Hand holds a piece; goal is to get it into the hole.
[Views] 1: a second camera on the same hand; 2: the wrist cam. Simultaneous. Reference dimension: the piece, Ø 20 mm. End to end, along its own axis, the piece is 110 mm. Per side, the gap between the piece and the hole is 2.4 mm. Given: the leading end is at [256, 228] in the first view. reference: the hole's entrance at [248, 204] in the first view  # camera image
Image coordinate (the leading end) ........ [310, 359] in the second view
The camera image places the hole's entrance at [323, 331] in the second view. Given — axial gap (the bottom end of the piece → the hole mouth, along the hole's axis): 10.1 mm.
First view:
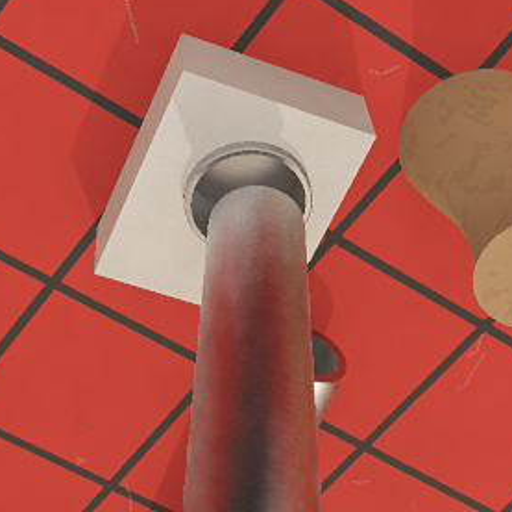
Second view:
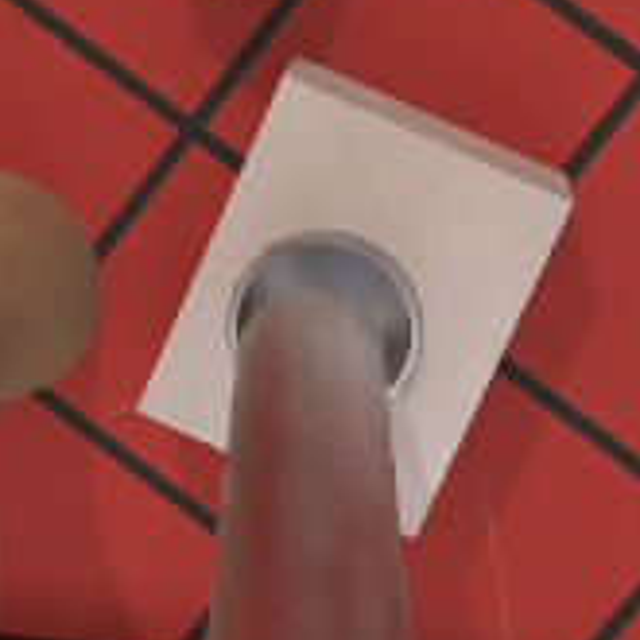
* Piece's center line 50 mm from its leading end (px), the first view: [254, 382]
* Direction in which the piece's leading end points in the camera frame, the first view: [0.05, -0.38, 0.92]
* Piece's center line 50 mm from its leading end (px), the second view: [309, 543]
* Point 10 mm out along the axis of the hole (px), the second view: [317, 354]
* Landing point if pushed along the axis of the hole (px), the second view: [316, 336]
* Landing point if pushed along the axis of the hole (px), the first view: [253, 201]

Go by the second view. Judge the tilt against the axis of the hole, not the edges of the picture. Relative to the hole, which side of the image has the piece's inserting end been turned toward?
Left

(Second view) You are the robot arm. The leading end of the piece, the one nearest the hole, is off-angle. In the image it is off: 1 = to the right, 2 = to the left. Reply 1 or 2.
2

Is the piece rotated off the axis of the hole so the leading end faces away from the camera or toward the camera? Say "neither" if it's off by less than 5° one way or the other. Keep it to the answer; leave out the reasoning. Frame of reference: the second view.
neither

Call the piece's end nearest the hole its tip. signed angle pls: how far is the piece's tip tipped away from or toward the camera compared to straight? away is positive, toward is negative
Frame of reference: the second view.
-3.2°

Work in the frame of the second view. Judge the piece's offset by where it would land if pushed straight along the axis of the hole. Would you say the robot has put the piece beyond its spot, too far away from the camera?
Yes

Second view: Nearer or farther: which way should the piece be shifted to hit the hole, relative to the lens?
Nearer

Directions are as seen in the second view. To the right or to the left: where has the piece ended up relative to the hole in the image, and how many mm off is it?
To the left, 0.8 mm

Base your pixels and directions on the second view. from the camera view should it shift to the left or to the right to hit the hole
to the right
